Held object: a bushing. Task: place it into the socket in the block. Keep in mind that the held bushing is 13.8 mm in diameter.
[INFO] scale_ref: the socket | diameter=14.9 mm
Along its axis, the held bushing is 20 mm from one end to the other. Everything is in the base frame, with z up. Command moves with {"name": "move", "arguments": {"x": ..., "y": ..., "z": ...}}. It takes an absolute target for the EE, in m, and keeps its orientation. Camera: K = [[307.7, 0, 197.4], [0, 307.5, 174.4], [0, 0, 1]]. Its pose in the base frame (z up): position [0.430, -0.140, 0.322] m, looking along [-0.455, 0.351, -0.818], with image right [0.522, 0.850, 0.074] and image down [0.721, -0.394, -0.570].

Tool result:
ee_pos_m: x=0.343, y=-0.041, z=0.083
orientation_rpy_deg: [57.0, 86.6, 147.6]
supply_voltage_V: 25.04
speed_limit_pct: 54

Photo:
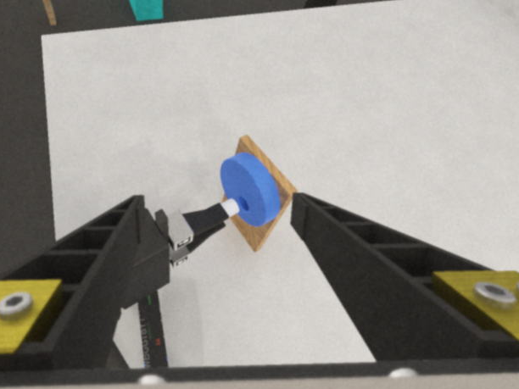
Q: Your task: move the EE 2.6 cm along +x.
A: {"name": "move", "arguments": {"x": 0.369, "y": -0.041, "z": 0.083}}
